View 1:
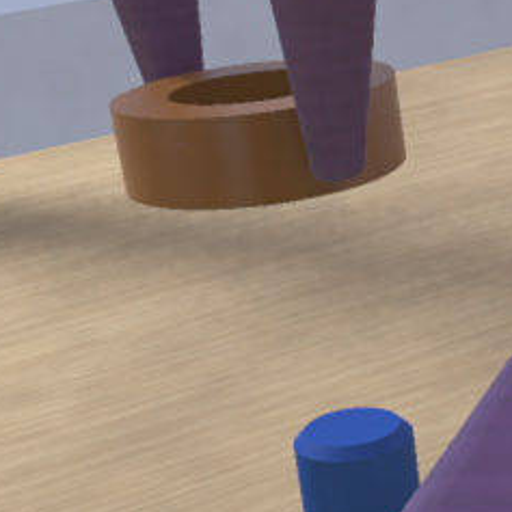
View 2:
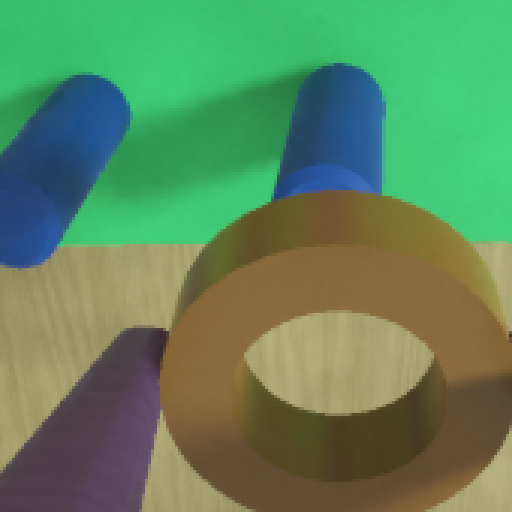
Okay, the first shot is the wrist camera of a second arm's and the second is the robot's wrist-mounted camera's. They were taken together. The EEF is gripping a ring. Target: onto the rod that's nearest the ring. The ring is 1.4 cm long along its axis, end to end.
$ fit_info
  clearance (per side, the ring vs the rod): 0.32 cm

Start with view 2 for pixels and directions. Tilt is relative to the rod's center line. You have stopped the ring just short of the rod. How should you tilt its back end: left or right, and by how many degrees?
Left, 3°
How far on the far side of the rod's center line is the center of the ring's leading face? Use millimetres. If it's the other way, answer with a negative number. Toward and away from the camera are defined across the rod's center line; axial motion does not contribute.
-6.6
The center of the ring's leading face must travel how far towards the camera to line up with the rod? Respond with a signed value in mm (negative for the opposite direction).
-6.6
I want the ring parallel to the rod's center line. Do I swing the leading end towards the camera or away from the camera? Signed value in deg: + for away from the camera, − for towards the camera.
0
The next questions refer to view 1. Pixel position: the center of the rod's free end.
x=352, y=426
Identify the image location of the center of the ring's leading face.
x=268, y=173
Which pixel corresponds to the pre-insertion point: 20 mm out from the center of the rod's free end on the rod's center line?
x=336, y=316
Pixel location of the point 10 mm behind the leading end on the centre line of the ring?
x=257, y=112
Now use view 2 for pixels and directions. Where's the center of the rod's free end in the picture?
x=324, y=221
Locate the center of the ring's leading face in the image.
x=338, y=337
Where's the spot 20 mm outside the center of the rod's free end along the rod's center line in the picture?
x=317, y=278
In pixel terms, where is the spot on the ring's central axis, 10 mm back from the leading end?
x=338, y=382
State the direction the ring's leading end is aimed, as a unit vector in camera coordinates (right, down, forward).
[0.01, -0.60, 0.80]
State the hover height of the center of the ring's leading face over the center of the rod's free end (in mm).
45.2 mm
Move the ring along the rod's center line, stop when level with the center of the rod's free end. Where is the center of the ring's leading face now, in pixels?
x=351, y=190
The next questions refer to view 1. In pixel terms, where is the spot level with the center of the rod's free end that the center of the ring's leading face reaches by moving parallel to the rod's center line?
x=306, y=429
